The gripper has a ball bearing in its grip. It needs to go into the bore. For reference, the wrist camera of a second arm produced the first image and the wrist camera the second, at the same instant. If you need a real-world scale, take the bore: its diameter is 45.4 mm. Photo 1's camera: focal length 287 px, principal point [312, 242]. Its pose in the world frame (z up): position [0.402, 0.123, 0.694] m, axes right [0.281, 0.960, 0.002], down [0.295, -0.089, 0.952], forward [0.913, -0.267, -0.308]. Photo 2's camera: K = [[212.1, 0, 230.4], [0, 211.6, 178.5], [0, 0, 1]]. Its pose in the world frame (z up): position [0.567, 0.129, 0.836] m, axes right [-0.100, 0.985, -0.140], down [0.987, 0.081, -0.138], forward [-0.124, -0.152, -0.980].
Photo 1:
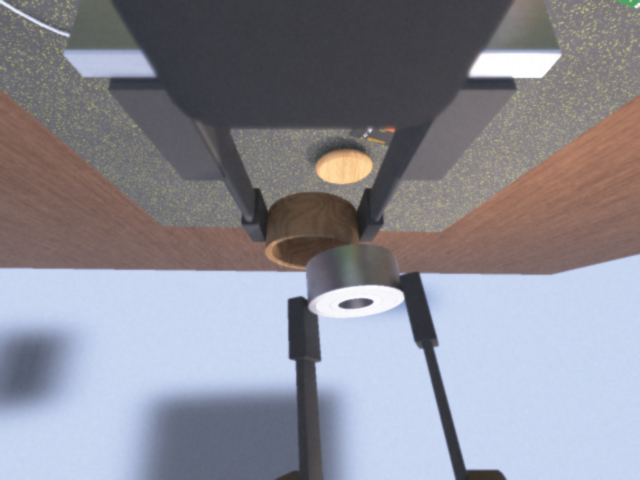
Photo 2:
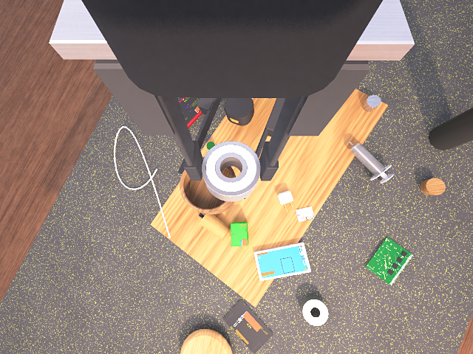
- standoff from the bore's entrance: 11.4 mm
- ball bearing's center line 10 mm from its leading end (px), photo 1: [353, 285]
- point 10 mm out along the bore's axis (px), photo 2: [205, 181]
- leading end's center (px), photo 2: [231, 175]
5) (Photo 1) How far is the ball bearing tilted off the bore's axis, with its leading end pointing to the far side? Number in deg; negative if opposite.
6.0
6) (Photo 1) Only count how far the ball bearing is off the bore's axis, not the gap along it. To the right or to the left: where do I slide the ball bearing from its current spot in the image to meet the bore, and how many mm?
To the left, 19.9 mm
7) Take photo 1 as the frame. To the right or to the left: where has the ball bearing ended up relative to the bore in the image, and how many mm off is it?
To the right, 19.9 mm
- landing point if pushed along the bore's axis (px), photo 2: [232, 178]
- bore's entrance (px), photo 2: [207, 183]
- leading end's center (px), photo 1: [350, 266]
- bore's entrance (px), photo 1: [312, 254]
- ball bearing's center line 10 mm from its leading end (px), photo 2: [231, 171]
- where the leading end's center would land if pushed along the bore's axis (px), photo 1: [349, 245]
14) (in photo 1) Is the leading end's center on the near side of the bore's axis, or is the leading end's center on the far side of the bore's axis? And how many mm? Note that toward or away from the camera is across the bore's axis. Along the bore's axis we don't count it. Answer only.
10.9 mm to the near side
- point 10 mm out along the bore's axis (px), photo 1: [312, 271]
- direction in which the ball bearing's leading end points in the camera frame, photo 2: [0.00, 0.31, 0.95]
